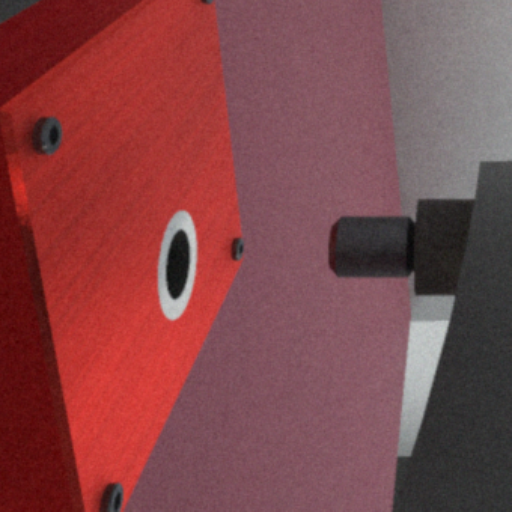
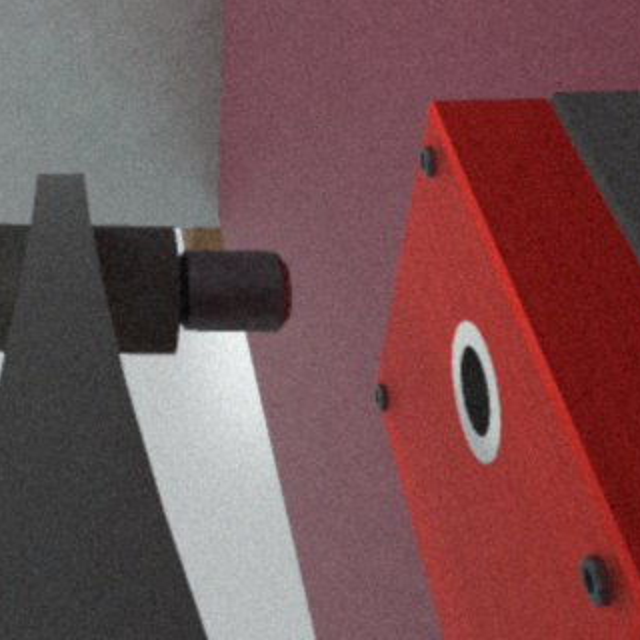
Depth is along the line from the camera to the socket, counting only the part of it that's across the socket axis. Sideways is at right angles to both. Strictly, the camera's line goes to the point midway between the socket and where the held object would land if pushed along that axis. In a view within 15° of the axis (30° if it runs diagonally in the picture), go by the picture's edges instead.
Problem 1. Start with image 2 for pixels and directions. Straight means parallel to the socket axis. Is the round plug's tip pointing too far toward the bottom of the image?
Yes

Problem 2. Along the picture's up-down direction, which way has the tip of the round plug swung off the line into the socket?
Downward

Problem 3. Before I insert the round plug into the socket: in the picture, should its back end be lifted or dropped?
Dropped

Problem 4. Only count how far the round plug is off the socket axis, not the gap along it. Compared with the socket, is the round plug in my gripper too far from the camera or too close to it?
It's too far from the camera.

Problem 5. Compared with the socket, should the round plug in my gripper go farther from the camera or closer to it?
It should go closer to the camera.

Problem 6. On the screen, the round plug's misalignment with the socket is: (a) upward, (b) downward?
(a) upward
